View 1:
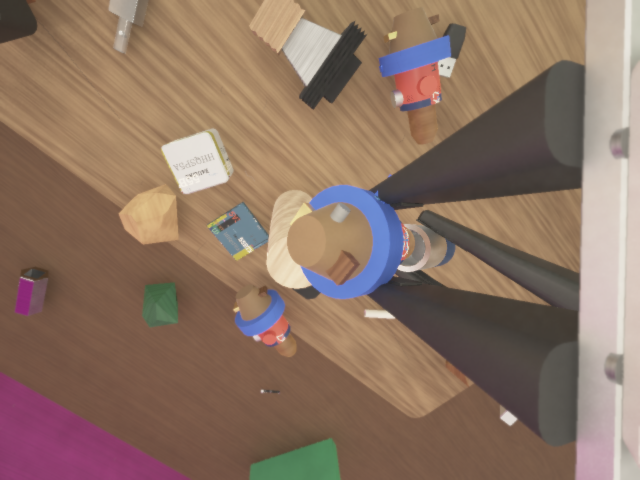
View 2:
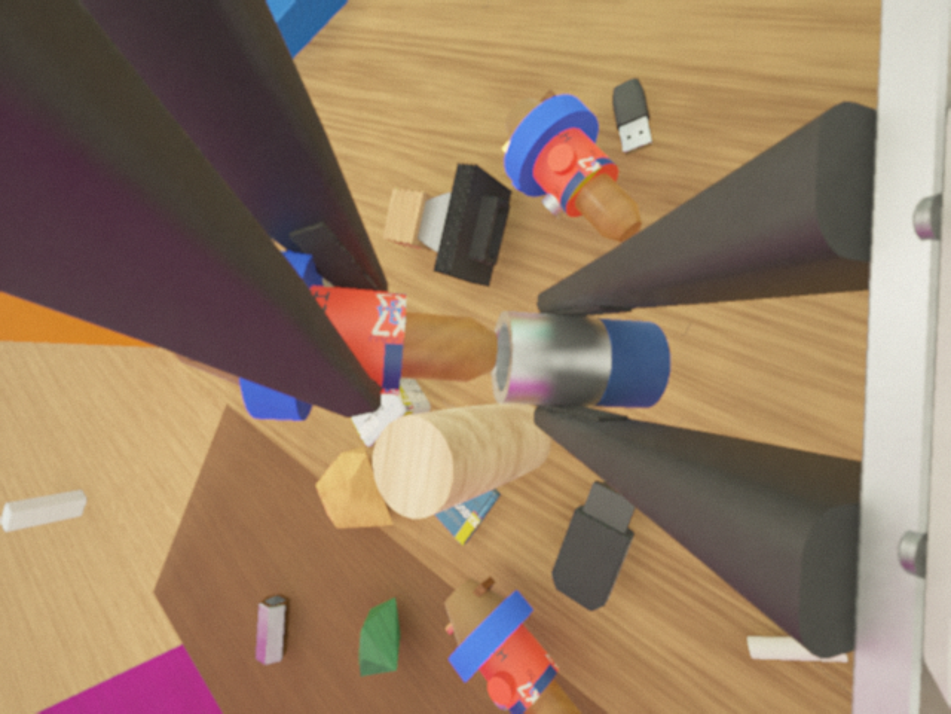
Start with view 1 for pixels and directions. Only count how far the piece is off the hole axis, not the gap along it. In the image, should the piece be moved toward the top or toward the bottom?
Bottom
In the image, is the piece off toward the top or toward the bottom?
Top
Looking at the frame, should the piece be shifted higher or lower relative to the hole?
Lower
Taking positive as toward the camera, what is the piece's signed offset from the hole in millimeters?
-1.0 mm
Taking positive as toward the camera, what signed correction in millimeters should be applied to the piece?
+1.0 mm
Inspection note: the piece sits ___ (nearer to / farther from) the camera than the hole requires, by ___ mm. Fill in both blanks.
Farther from, 1.0 mm
